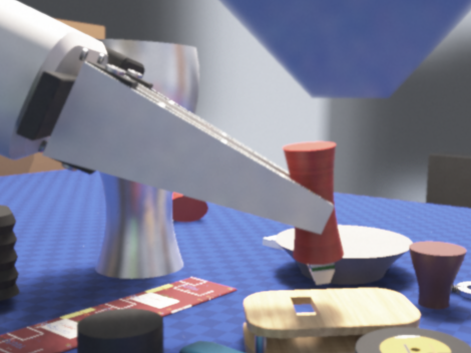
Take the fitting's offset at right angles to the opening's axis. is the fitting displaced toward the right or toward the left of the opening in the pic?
toward the right

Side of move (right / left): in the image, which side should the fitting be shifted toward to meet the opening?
Left

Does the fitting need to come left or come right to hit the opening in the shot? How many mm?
Left, 7.1 mm

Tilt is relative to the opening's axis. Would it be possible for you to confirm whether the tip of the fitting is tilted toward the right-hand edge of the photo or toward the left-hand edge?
It is tilted toward the right-hand edge.

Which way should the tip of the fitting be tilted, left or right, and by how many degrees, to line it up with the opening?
Left, 7 degrees
